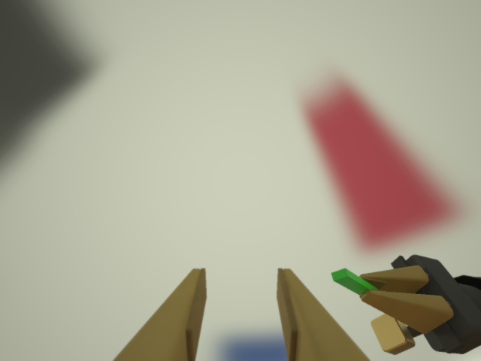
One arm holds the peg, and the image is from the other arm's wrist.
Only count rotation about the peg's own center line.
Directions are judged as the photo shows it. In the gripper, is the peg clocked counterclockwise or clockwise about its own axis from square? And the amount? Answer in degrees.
9° clockwise
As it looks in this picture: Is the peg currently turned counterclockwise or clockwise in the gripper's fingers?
Clockwise
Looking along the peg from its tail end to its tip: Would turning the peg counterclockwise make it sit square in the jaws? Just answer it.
No
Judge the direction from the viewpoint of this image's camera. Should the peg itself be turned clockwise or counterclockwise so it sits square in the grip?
Counterclockwise
